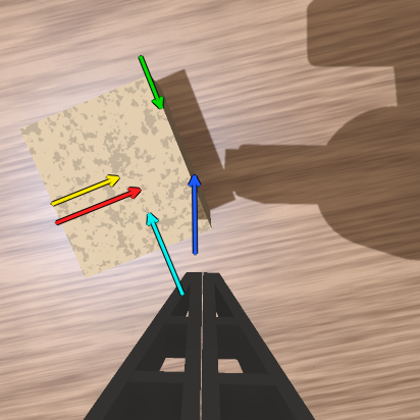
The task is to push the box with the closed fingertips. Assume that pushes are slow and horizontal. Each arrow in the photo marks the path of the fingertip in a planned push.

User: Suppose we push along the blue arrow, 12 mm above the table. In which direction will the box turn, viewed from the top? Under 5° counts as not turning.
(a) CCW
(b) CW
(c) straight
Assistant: a
